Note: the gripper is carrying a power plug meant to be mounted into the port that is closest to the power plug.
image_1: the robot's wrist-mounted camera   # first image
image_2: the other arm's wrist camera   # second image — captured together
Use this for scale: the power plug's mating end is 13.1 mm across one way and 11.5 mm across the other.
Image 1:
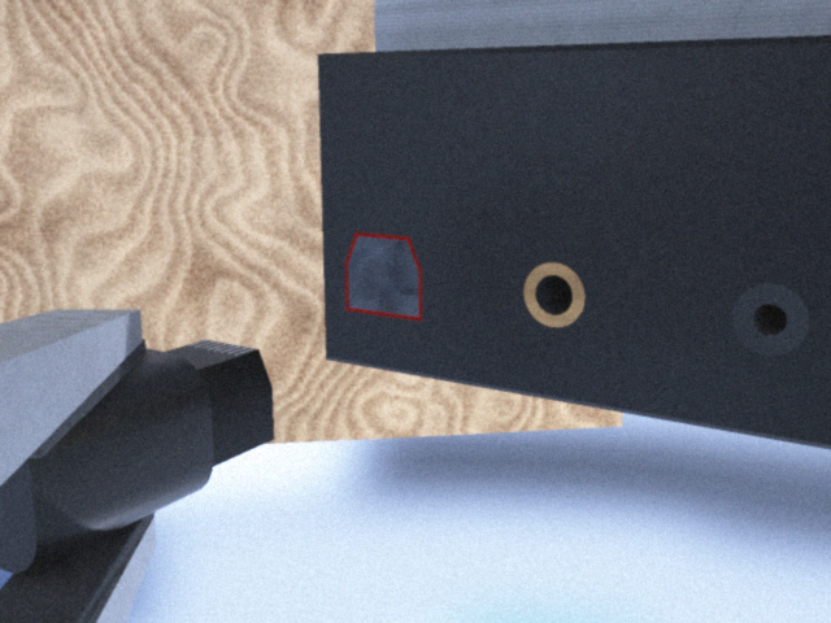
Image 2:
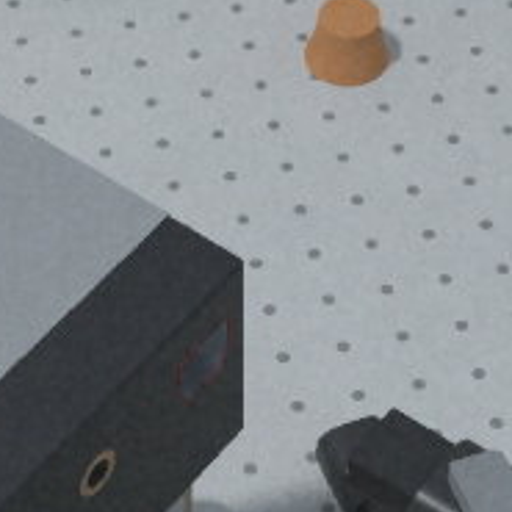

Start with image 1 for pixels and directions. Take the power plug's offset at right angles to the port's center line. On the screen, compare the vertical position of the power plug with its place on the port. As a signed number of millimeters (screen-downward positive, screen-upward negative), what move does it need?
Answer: -8.7 mm
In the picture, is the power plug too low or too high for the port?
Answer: It's too low in the picture.
